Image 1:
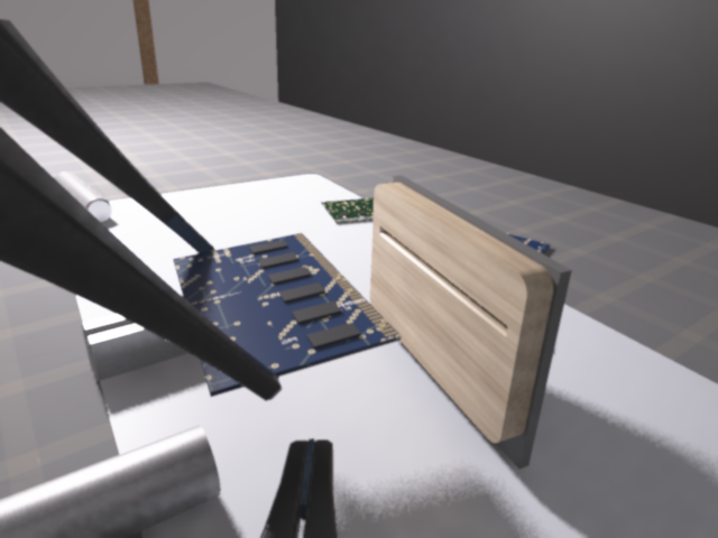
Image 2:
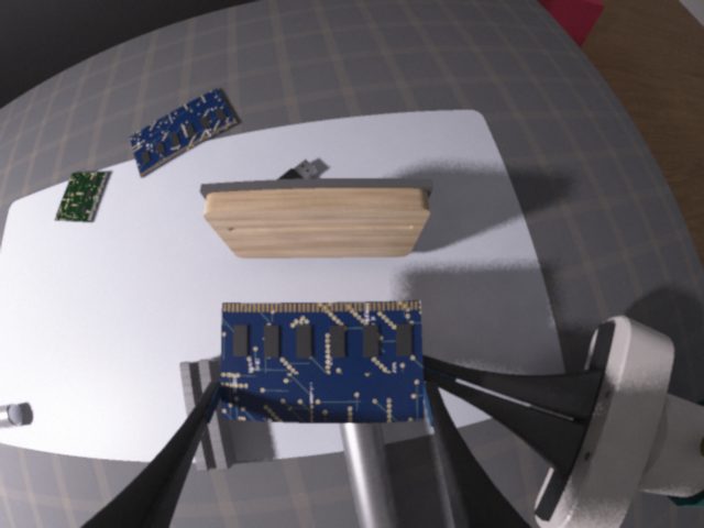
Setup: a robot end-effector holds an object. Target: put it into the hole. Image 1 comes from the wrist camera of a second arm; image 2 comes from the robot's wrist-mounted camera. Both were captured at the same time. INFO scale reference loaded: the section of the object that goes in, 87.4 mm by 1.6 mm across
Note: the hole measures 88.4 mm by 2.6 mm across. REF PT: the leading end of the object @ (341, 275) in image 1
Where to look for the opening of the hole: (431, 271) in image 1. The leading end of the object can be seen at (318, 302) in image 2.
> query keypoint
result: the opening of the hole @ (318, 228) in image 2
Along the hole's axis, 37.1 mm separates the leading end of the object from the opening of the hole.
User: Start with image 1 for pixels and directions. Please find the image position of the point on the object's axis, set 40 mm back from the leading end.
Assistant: (225, 303)

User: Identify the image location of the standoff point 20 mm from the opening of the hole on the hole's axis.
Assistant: (384, 279)

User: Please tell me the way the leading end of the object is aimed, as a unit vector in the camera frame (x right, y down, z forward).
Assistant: [0.91, -0.21, 0.35]

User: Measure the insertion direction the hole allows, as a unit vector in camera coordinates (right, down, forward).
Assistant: [0.91, -0.14, 0.38]

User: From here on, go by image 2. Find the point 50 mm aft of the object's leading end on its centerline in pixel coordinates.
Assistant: (320, 418)

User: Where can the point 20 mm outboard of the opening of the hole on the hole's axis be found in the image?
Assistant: (318, 268)

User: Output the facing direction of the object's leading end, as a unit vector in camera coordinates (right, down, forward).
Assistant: [-0.02, -0.97, 0.24]

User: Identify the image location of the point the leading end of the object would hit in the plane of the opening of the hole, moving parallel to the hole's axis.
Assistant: (319, 223)

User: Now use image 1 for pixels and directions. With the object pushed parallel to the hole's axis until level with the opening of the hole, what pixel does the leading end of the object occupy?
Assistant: (433, 259)

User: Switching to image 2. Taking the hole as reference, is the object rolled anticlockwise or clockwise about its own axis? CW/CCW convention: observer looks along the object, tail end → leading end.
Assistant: Anticlockwise

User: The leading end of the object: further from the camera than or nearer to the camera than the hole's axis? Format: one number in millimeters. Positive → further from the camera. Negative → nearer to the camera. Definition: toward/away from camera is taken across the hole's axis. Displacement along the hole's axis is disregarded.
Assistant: -5.2

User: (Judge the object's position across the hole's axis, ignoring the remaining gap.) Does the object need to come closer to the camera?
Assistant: No.

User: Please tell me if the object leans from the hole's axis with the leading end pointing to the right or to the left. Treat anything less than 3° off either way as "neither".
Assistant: neither

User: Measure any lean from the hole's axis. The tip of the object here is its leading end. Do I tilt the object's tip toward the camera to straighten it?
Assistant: No.

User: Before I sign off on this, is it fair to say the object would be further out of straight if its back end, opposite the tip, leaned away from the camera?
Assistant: Yes

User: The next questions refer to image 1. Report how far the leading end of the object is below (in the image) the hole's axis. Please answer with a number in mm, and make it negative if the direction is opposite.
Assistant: -4.1

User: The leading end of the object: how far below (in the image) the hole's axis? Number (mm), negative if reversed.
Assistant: -4.1

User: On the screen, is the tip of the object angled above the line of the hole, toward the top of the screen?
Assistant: Yes
